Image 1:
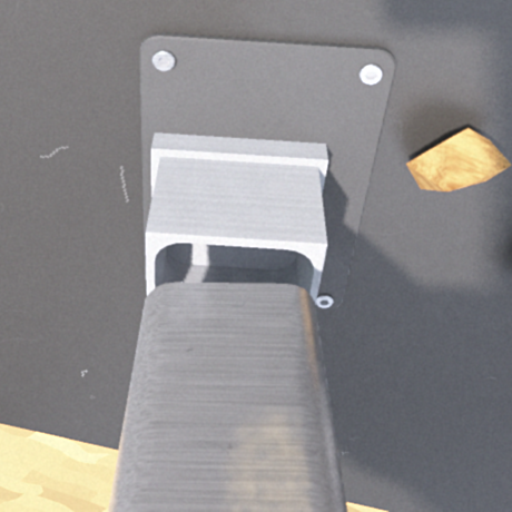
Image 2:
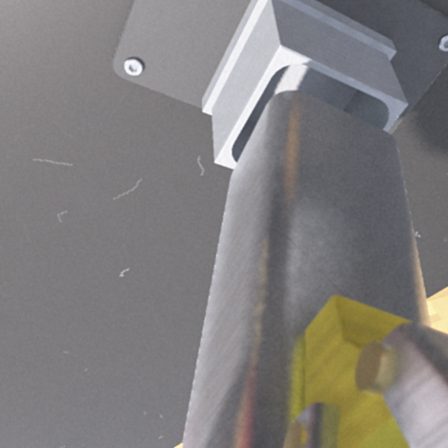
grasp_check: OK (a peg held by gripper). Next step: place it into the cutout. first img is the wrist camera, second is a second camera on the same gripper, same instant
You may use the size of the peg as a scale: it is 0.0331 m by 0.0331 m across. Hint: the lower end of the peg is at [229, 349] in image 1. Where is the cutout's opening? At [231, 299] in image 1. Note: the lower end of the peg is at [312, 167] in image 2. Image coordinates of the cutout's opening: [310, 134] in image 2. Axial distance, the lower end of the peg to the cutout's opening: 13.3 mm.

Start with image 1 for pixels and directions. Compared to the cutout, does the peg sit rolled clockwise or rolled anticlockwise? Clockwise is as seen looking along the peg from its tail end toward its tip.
Anticlockwise
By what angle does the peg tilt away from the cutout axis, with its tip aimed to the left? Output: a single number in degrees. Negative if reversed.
1
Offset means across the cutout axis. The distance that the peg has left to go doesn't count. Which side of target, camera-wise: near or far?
Near.
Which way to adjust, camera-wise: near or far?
Far.
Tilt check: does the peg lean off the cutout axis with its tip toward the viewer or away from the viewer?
Away
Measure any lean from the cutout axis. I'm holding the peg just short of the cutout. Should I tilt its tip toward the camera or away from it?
Toward the camera.
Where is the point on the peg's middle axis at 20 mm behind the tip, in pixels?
[228, 438]
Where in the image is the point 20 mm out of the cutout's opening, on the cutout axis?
[227, 385]
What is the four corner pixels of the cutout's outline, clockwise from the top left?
[153, 240], [317, 251], [299, 350], [155, 341]
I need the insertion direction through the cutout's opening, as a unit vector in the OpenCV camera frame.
[0.04, -0.55, 0.83]
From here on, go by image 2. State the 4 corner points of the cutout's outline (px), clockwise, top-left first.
[283, 55], [399, 108], [330, 197], [223, 160]
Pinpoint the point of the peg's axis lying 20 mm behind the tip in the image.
[312, 220]
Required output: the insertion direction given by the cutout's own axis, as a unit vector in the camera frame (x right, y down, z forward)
[-0.15, -0.76, 0.64]
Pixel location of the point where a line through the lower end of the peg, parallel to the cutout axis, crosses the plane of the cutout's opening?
[304, 133]
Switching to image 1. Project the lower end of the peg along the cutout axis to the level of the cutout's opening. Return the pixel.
[231, 294]
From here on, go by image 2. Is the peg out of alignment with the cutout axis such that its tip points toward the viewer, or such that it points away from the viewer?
Away
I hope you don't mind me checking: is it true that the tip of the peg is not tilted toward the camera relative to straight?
Yes
